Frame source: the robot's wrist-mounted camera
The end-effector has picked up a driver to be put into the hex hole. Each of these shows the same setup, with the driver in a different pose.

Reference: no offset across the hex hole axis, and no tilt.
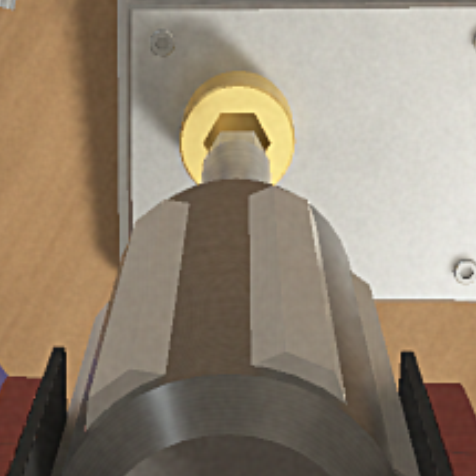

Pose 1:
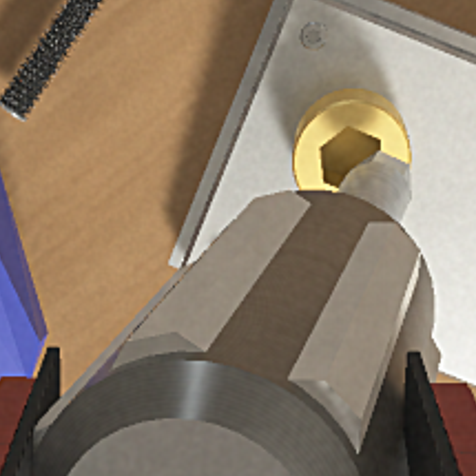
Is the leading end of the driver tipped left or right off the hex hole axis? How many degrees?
Right, 7°
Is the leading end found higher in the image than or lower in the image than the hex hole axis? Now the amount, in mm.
Lower, 1 mm
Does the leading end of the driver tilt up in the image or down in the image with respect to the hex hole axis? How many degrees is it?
0°
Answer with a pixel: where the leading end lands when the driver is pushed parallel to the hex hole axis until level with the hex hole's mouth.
[380, 170]
